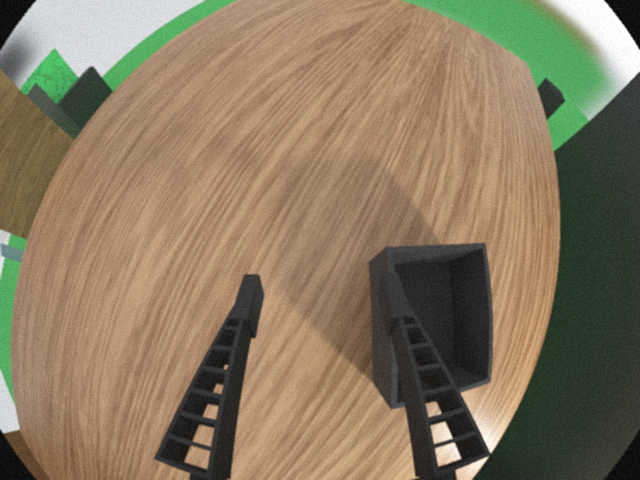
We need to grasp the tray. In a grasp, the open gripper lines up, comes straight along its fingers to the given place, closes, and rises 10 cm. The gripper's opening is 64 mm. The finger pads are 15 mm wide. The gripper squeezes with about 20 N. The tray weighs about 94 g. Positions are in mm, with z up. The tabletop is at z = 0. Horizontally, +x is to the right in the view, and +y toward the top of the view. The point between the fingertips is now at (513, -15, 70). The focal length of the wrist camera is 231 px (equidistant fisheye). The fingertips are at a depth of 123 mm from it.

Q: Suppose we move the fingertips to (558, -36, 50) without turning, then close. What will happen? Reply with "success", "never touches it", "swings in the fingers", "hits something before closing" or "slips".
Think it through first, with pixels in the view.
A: Open fingertips: (342, 321) and (435, 313)
Their height above the table: 50 mm
Way in: clear.
The fingers overlap it by 20 mm from their tips.
Width at the pads: 3 mm
Once gripped, the pads press on it head-on.
Weight: about 94 g
Center of mass: (427, 320)
The pads can hold that.
Answer: success

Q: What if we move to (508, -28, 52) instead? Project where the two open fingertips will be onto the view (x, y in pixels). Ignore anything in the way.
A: (261, 307) and (364, 307)

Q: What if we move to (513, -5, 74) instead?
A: (261, 267) and (379, 266)
